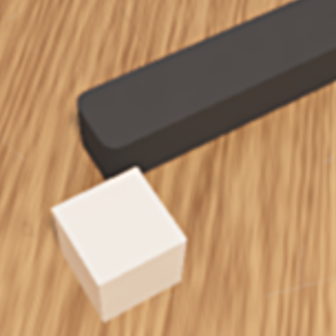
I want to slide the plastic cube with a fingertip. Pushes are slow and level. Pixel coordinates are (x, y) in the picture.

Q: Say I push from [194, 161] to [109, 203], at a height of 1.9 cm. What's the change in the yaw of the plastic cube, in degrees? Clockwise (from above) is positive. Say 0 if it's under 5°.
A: -27
